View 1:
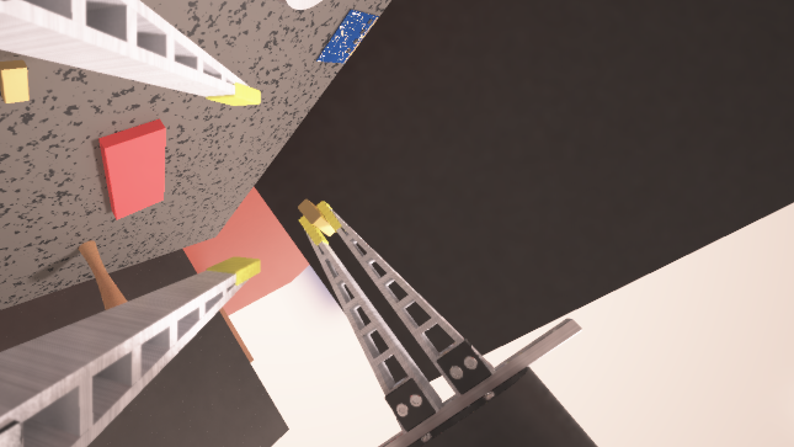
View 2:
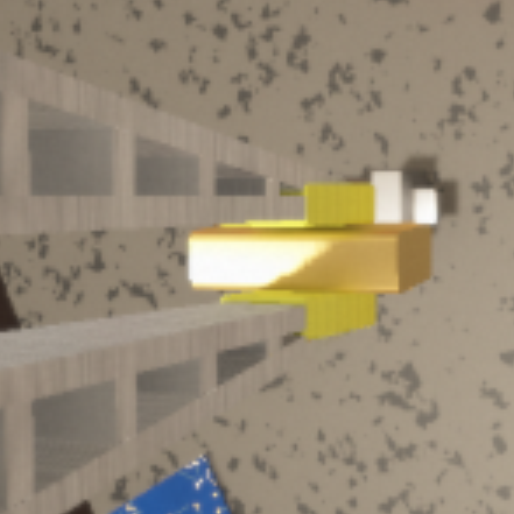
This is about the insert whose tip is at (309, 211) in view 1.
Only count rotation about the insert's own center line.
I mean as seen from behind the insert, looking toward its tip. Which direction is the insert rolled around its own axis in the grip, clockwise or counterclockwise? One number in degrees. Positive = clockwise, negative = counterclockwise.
5
